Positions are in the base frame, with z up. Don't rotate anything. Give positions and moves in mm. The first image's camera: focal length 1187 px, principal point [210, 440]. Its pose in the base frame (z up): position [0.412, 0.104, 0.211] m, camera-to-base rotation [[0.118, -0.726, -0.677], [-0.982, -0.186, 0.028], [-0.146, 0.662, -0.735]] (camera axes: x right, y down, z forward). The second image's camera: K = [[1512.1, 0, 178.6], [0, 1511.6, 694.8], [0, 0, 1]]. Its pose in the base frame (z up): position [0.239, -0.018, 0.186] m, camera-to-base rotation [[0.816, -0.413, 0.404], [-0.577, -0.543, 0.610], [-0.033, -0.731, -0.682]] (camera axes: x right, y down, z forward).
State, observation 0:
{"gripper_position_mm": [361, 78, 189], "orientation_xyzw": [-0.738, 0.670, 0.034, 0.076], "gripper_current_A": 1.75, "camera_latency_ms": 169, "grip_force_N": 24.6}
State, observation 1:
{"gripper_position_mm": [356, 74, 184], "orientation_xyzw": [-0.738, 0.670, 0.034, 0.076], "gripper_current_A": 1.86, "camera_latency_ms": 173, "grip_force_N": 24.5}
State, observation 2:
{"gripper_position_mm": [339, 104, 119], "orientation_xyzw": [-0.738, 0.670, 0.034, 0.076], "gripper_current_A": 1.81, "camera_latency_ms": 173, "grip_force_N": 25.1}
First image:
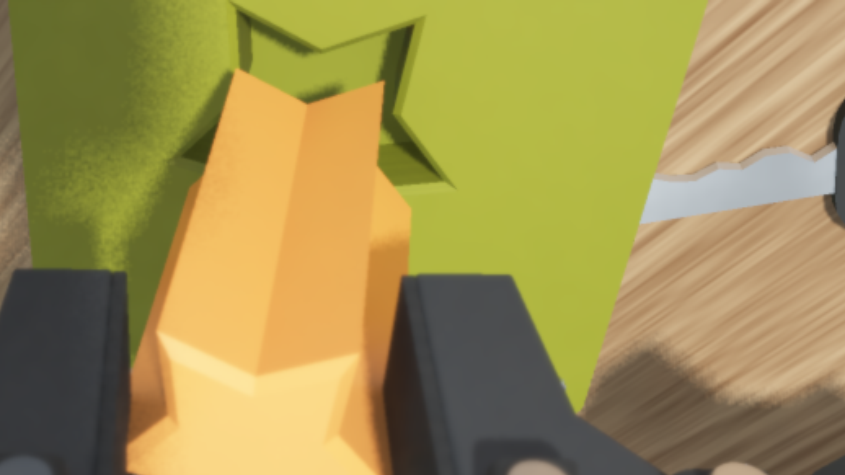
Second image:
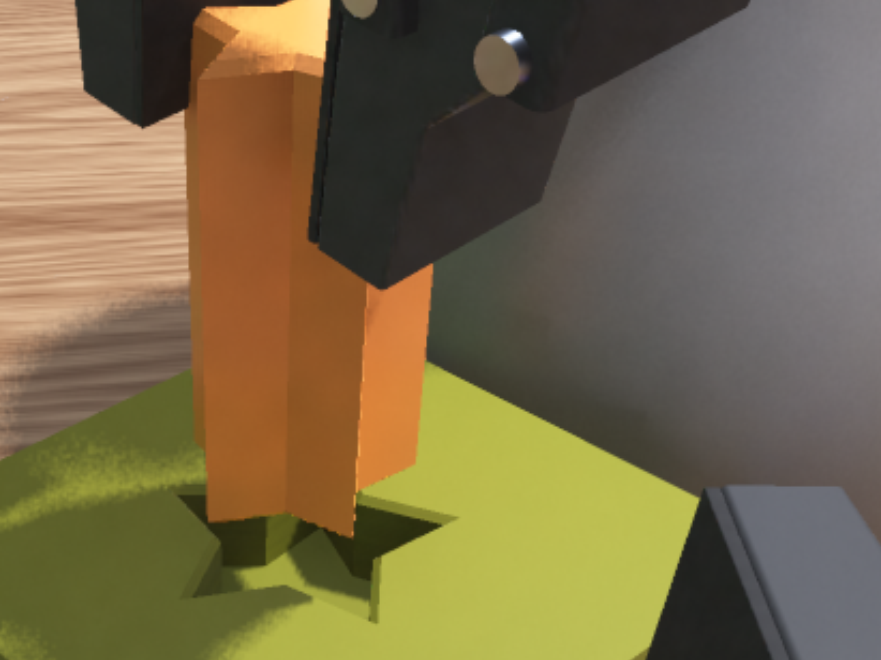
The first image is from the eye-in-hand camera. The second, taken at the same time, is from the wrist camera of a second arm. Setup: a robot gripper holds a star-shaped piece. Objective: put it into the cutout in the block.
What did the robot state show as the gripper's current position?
[339, 104, 119]

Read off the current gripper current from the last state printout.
1.81 A

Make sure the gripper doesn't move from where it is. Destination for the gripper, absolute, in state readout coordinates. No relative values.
[339, 104, 119]

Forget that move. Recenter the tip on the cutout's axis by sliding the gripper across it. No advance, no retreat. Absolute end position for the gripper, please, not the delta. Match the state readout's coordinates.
[339, 103, 119]
